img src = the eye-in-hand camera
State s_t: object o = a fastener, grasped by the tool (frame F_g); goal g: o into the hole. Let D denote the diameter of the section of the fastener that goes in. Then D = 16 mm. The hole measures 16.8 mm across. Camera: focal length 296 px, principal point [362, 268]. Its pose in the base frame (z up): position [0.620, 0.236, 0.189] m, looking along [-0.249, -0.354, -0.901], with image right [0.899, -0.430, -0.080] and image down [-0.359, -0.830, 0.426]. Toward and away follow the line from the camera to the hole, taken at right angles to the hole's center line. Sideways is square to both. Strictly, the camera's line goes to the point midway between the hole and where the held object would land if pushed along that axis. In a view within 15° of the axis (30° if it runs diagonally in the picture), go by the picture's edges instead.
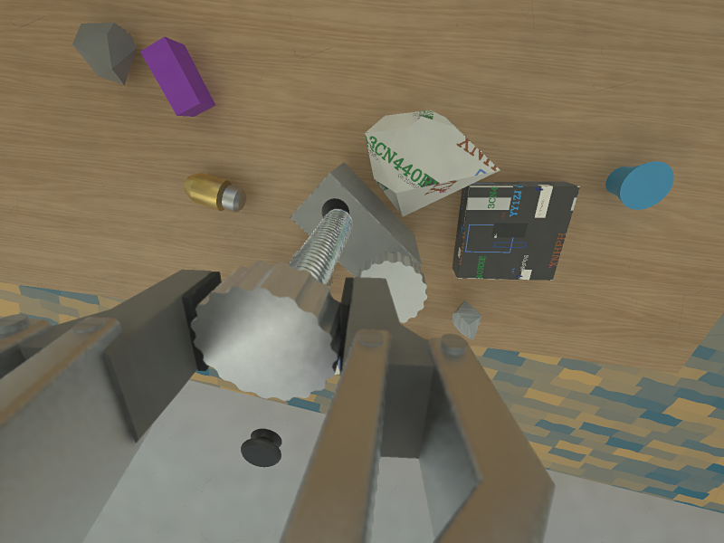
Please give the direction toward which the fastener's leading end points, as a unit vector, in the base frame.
[0.08, 0.03, -1.00]
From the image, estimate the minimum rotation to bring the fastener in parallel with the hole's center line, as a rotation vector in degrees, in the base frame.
[-2, 4, 0]
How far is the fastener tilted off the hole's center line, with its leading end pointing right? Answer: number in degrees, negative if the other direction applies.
1
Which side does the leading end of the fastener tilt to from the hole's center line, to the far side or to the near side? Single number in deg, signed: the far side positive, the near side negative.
-5
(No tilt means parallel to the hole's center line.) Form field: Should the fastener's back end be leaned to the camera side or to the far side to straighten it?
The back end should be leaned 5° to the camera side.
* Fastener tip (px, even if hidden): [338, 222]
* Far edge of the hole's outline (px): [328, 224]
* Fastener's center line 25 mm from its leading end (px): [327, 241]
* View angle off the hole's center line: 17°
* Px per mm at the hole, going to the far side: 1.6
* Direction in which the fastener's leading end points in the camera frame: [0.13, -0.48, 0.87]
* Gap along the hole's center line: 20 mm
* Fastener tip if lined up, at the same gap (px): [329, 221]
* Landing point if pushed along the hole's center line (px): [343, 213]
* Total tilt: 5°
